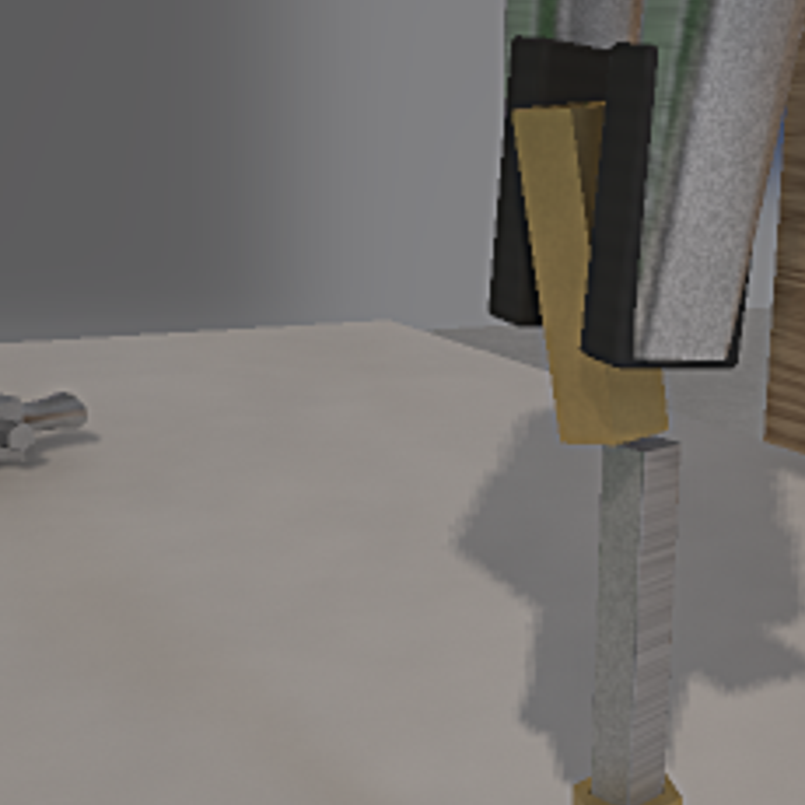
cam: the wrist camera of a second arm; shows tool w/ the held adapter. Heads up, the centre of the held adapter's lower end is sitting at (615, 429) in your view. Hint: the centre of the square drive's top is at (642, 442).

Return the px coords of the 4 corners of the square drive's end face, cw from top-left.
(601, 440), (640, 432), (682, 443), (643, 452)
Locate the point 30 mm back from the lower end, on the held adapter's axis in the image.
(577, 145)
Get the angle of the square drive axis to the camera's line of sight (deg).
75°
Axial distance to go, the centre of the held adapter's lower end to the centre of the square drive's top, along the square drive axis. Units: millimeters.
2.1 mm
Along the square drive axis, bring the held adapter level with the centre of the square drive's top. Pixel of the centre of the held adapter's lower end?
(614, 447)
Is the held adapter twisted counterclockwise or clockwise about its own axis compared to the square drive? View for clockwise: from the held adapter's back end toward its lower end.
Clockwise
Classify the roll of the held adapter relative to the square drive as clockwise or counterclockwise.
Clockwise
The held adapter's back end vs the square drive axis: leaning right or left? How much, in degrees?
Left, 9°
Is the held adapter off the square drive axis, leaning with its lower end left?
No
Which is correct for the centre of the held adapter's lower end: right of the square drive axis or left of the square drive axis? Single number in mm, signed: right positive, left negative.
-3.0
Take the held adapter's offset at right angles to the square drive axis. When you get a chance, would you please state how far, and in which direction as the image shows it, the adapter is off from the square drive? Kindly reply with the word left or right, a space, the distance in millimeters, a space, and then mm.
left 3.0 mm
